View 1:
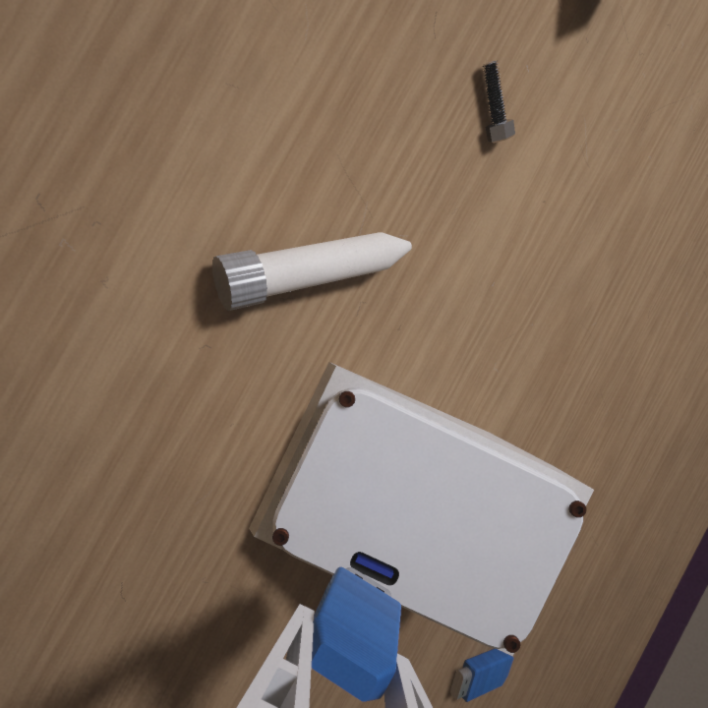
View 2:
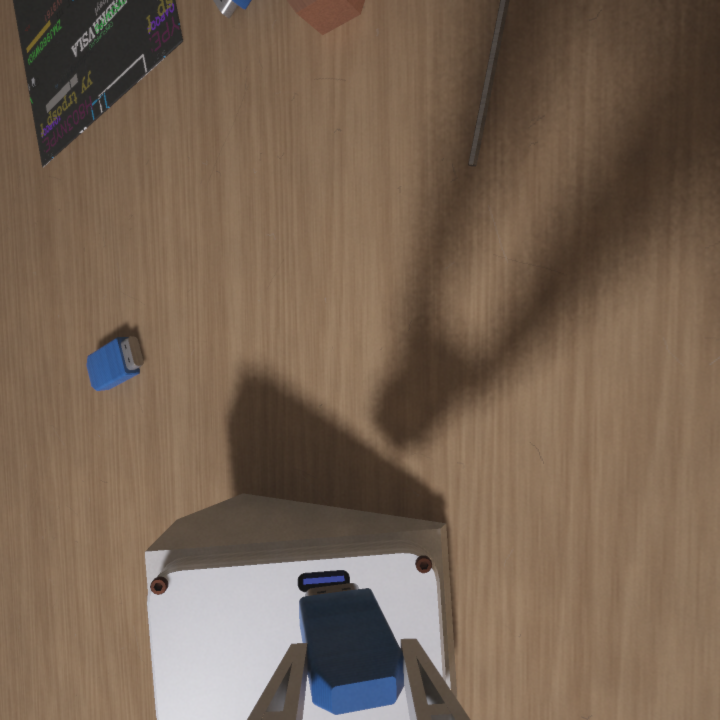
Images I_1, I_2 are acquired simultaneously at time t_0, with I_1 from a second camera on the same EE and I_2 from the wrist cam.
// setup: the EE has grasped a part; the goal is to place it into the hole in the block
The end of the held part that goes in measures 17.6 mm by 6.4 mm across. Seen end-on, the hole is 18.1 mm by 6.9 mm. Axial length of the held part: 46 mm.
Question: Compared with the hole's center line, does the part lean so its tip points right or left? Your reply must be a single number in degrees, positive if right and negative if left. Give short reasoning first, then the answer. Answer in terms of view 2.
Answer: Tip at (332, 595)
30 mm back along its center line: (350, 652)
If it were straight, that would be at (329, 654)
The difference has a component of 21.4 px right
At about 3.89 px/mm, that's 21.4 / 3.89 = 5.5 mm
Its back end leans asin(5.5 / 30) = 11° that way, so its tip points left
Answer: -11
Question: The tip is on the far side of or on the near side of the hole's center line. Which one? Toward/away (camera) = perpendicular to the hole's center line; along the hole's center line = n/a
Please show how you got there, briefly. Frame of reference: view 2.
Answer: View 2: tip at (332, 595), hole at (323, 581)
View 1: tip at (366, 587), hole at (374, 568)
Let g be the gap along the axis, d the offset away from view 2's camera, and s the offset to the right in view 2
s ≈ 3.2 mm
In view 2 it looks 3.8 mm out along the axis: 0.44 g + 0.9 d - 0.02 s = 3.8
In view 1 it looks 5.0 mm out along the axis: 0.44 g - 0.66 d - 0.61 s = 5.0
Solving: g = 12.8 mm, d = -2.0 mm
Answer: Near side
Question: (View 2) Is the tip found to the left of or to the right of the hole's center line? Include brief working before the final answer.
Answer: Tip at (332, 595), hole at (323, 581)
Gap along the axis ≈ 12.8 mm
Pushed straight in, it lands at (333, 576)
Its miss has a component of 9.2 px right
Scale that way ≈ 2.91 px/mm
Offset = 9.2 / 2.91 = 3.2 mm
Answer: Right
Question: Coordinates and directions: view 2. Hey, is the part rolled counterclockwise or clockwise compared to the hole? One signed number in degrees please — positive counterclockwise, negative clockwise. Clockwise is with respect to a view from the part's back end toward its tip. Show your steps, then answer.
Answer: Across its tip, its midline runs from (304, 598) to (359, 591)
Matched to the hole, that would run from (304, 599) to (359, 590)
So it's rolled about 2° clockwise
Answer: -2
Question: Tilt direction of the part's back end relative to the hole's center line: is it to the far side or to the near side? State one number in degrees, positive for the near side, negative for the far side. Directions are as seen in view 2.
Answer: 1
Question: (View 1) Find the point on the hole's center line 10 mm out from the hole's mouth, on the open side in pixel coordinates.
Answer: (376, 583)
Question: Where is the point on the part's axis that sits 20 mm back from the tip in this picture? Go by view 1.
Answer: (358, 617)
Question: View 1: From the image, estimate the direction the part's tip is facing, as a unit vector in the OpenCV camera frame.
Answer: [0.14, 0.06, 0.99]
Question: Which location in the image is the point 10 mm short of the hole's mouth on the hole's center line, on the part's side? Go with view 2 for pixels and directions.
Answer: (322, 596)
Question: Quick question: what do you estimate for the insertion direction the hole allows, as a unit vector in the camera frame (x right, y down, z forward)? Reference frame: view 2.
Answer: [-0.03, -0.03, 1.00]
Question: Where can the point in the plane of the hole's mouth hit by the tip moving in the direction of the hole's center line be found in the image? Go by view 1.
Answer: (364, 568)
